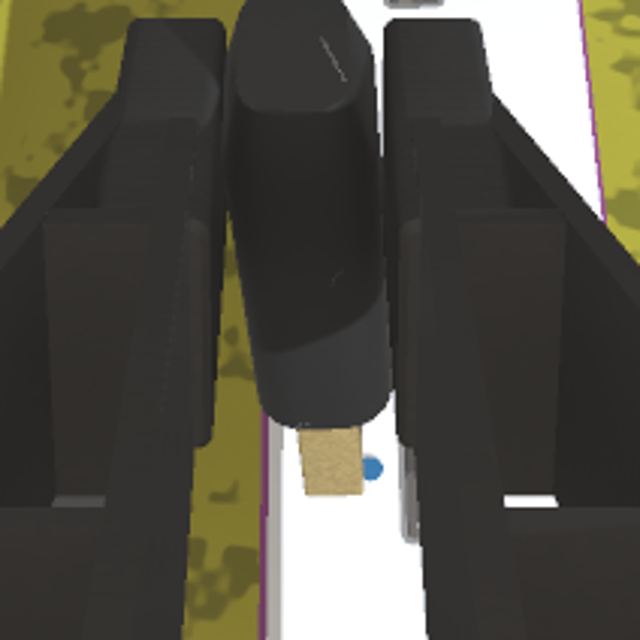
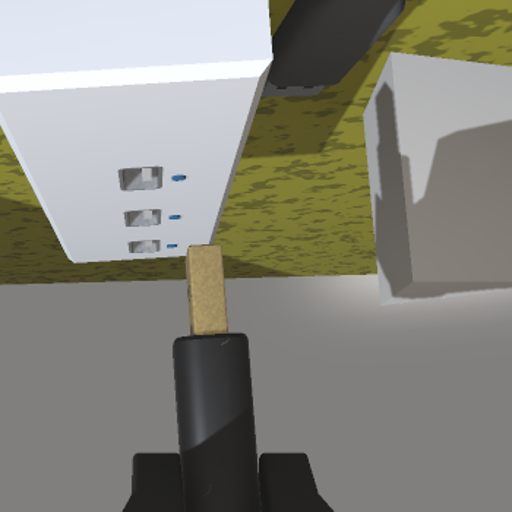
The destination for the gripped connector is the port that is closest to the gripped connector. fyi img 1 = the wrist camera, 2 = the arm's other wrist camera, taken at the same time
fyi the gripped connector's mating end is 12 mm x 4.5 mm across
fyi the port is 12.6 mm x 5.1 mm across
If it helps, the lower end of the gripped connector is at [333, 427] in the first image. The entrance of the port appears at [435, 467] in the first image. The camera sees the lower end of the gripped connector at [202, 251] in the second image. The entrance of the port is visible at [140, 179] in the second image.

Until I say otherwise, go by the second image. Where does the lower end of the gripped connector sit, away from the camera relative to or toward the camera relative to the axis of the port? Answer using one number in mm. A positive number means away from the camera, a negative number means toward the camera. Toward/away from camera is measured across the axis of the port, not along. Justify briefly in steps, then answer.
The second image: tip at [202, 251], port at [140, 179]
The first image: tip at [333, 427], port at [435, 467]
Let g be the gap along the axis, d the offset away from the second image's camera, and s the offset to the right in the second image
s ≈ 7.9 mm
In the second image it looks 10.4 mm out along the axis: 0.97 g + 0.23 d - 0.01 s = 10.4
In the first image it looks 3.3 mm out along the axis: 0.48 g + 0.88 d - 0.03 s = 3.3
Solving: g = 11.3 mm, d = -2.2 mm
Answer: -2.2

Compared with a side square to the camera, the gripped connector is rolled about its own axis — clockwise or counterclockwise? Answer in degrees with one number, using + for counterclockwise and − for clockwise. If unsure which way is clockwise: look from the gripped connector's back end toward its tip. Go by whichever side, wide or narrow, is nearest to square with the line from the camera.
-3
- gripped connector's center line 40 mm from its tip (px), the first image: [299, 113]
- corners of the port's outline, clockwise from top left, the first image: [402, 401], [462, 399], [470, 537], [407, 539]
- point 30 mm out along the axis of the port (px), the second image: [154, 391]
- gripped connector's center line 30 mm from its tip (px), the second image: [218, 472]
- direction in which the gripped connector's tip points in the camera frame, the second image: [-0.06, -0.99, 0.13]
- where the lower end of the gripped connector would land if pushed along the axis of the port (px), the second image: [196, 171]
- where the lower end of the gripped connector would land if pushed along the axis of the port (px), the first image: [341, 497]
